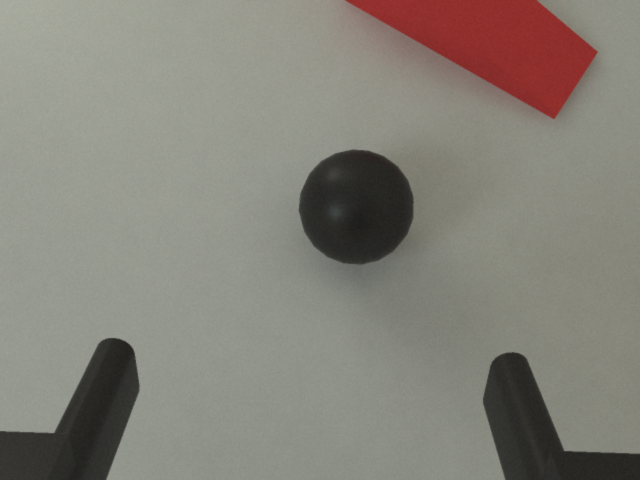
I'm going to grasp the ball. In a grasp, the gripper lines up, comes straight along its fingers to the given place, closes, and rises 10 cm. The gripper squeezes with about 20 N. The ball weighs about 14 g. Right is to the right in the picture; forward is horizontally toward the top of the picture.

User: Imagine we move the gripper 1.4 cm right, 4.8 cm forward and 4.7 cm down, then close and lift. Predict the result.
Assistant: It slips out of the fingers as they lift.
